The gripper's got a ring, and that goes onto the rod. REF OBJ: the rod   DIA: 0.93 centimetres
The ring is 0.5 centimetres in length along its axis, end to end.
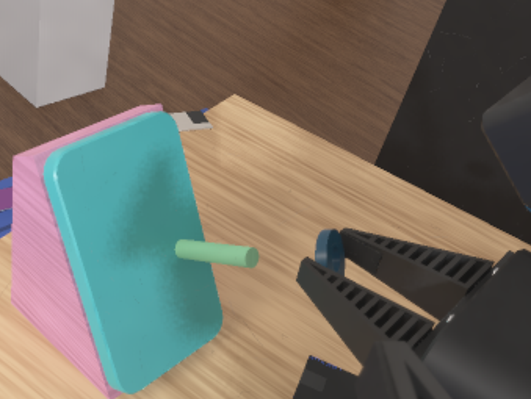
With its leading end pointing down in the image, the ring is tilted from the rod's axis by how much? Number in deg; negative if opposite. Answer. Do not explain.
9.3

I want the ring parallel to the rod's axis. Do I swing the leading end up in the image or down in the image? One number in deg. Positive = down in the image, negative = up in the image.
-9.3

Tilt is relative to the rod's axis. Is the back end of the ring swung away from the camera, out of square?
Yes

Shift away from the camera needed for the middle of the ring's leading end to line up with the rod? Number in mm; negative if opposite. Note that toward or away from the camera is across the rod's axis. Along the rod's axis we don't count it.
1.4
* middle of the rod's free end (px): x=252, y=257
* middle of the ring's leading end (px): x=324, y=259
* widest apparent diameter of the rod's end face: 21 px
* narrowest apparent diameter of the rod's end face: 14 px
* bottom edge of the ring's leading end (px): x=325, y=289
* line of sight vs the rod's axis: 49.8°
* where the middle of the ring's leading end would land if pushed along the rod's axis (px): x=250, y=250
